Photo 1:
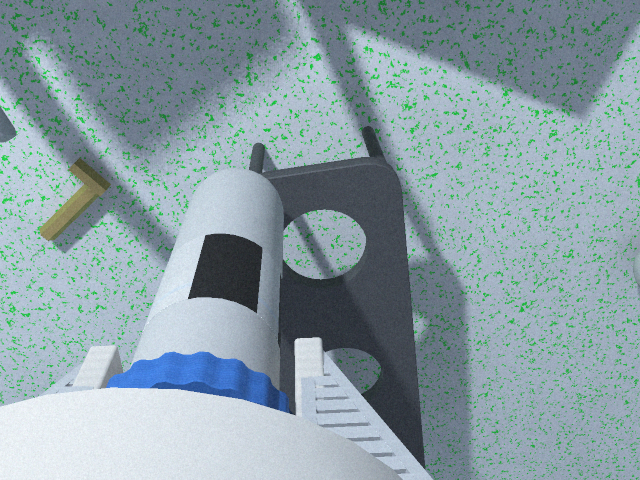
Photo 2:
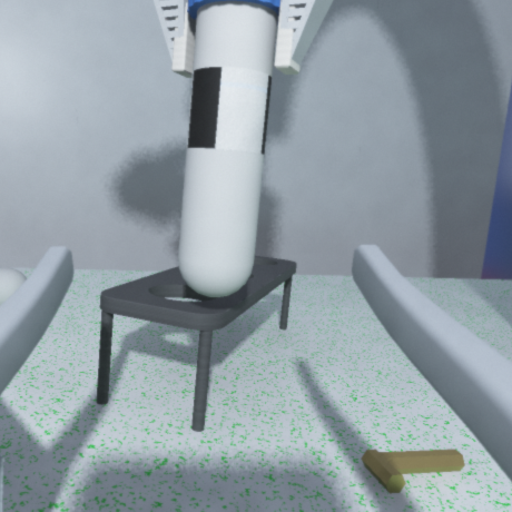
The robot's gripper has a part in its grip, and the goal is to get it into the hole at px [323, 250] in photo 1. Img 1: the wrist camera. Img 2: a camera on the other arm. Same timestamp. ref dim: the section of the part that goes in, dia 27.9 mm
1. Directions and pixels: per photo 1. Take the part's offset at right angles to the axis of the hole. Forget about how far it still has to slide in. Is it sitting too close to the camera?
Yes
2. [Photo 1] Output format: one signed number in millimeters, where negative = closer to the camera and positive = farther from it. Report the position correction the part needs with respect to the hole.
22.9
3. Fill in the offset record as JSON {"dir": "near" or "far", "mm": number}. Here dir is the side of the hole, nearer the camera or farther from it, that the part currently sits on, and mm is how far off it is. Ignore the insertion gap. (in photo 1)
{"dir": "near", "mm": 22.9}
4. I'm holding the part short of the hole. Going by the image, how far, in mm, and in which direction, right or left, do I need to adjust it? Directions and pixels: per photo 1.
27.9 mm, right
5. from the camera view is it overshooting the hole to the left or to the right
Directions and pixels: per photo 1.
to the left
